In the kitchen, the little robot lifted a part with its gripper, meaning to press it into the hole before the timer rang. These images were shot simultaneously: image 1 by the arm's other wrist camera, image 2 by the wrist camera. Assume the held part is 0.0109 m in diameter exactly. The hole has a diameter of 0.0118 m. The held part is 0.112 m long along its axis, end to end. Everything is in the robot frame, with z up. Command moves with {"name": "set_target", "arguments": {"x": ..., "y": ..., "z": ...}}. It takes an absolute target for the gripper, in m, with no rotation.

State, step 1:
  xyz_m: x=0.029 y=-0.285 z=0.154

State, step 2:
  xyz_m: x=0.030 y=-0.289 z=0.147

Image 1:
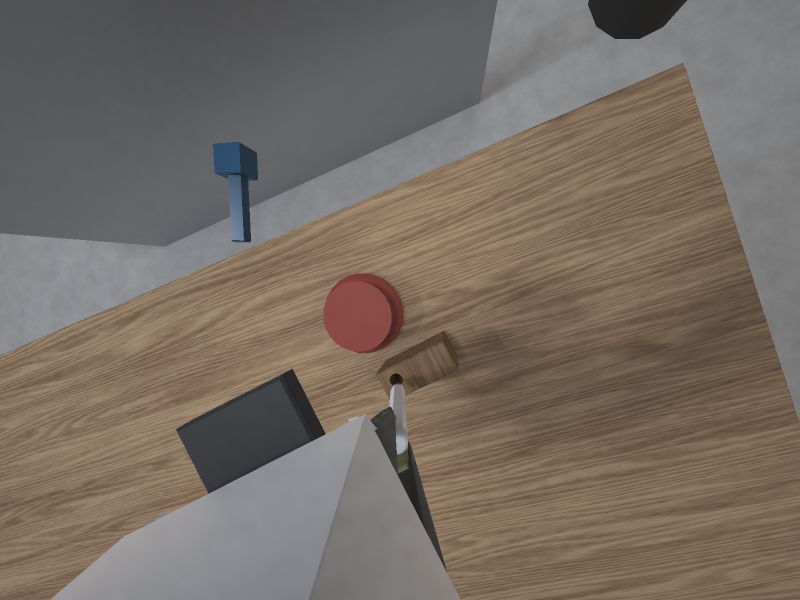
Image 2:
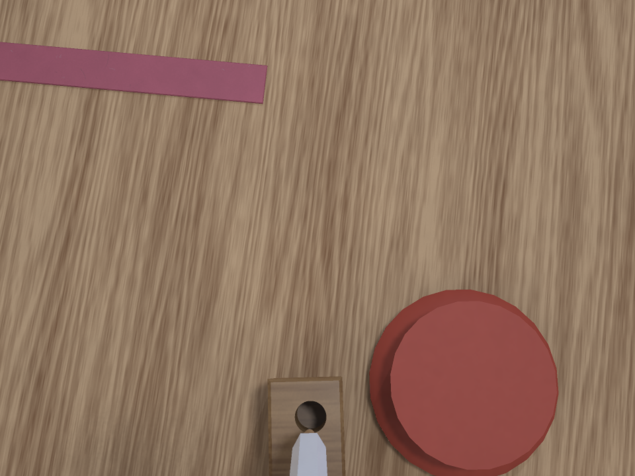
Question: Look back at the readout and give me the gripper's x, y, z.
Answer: x=0.030 y=-0.289 z=0.147
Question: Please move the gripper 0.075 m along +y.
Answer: {"name": "set_target", "arguments": {"x": 0.030, "y": -0.214, "z": 0.147}}
